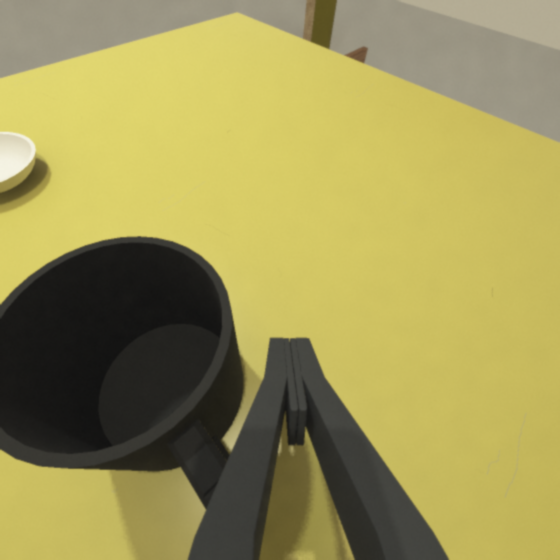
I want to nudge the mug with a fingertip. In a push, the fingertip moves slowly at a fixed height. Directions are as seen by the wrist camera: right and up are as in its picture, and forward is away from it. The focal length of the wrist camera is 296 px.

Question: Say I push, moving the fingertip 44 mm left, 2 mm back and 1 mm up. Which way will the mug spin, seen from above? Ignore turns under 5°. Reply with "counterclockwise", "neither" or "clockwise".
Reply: neither

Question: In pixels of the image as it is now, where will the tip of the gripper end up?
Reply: (178, 352)

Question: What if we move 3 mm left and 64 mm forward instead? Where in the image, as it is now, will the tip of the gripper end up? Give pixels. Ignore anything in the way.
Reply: (281, 327)

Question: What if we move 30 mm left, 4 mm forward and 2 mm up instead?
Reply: (218, 346)
